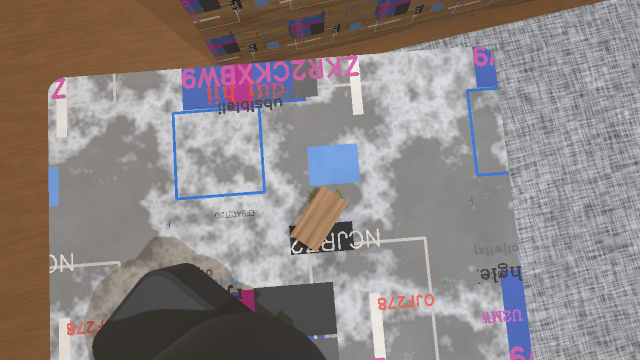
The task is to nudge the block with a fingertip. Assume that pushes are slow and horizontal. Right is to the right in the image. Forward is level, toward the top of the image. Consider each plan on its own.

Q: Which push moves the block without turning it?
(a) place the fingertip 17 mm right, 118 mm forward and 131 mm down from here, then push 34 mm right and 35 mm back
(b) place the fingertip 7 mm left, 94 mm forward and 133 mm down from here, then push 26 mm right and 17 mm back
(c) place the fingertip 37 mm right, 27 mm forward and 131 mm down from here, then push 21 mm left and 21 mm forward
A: (b)

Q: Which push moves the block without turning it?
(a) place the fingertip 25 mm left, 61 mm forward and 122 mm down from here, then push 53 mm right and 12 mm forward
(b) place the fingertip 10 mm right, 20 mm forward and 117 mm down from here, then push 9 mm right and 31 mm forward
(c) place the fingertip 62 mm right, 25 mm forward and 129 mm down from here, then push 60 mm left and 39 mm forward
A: (b)
